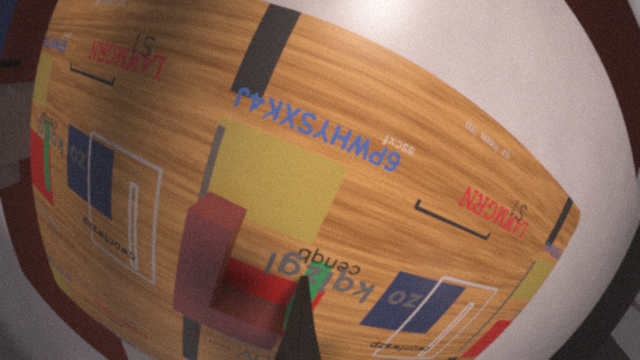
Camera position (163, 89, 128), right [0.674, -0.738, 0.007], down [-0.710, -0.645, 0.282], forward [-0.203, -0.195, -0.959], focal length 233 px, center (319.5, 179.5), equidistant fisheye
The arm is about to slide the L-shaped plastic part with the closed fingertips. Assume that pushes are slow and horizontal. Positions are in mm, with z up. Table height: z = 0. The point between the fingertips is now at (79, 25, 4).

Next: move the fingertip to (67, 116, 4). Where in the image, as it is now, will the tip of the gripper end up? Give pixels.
(186, 203)

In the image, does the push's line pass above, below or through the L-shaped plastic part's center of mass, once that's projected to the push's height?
Above it

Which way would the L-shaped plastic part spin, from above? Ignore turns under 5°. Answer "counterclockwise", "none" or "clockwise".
counterclockwise

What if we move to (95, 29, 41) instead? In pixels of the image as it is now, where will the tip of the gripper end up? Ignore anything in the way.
(316, 301)
